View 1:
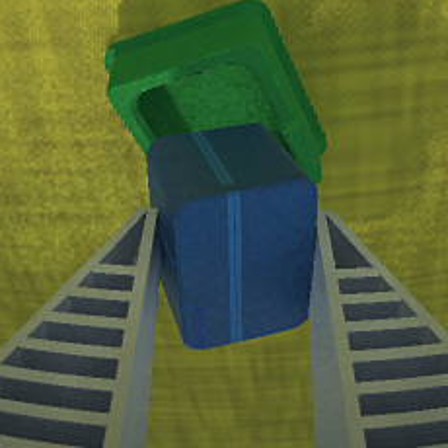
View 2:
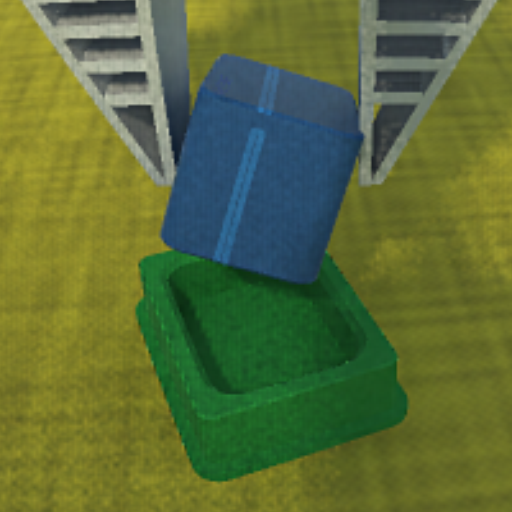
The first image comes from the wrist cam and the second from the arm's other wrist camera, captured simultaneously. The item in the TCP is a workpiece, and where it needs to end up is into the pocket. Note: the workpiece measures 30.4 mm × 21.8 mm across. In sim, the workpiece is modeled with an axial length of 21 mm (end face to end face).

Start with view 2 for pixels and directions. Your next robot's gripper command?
Tilt the workpiece's tail end 20° left and 14° to the near side, pivoting on its leading end. Turn it 23° counterclockwise, as seen from its tail end. Move the workpiece 1.3 mm right and 0.7 mm to the far side. Then slide it straight in.
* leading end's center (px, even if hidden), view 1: x=210, y=203
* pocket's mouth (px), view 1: x=219, y=141
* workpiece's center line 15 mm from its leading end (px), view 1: x=237, y=250
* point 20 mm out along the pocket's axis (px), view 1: x=216, y=218
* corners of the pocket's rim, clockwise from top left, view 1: x=128, y=98, x=245, y=62, x=302, y=177, x=197, y=205
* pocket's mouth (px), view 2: x=258, y=305
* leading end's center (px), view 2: x=243, y=227
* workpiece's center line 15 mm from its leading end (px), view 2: x=272, y=131
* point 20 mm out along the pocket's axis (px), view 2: x=250, y=199
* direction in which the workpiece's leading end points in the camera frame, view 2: [-0.33, 0.89, 0.31]
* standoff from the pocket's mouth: 15.6 mm
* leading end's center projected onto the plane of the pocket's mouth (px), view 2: x=250, y=309
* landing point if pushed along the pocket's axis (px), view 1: x=213, y=144
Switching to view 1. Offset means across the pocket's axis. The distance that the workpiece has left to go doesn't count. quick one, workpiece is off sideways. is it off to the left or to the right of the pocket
to the left
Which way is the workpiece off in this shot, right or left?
It's off to the left.
